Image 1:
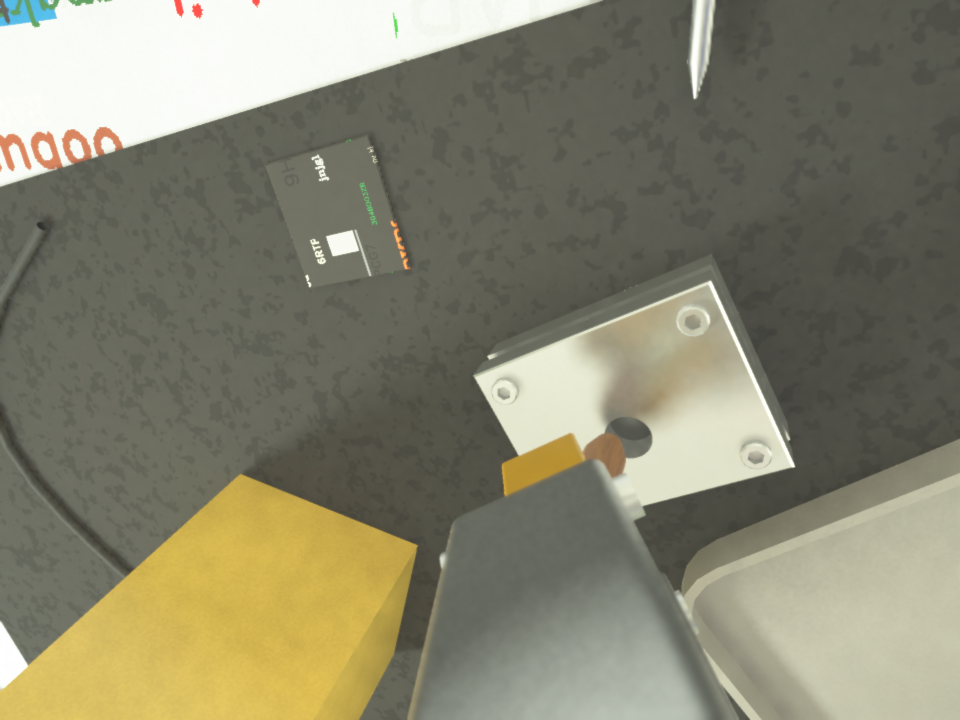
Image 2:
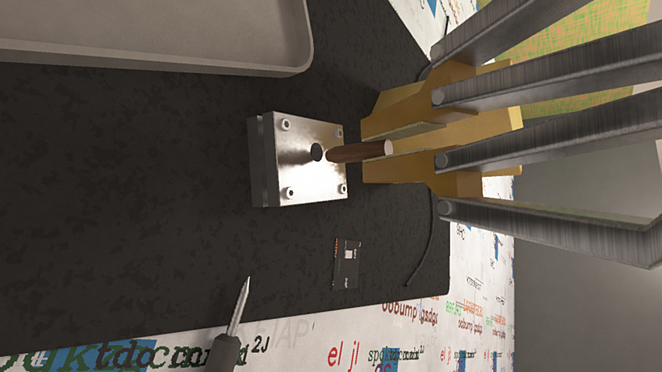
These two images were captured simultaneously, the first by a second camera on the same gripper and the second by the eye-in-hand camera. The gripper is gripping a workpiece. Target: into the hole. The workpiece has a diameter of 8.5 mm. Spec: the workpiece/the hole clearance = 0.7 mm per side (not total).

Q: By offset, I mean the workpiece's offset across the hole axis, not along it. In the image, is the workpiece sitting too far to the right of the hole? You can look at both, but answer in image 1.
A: No
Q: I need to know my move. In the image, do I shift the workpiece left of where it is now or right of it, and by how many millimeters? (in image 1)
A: Right of it, 3.5 mm
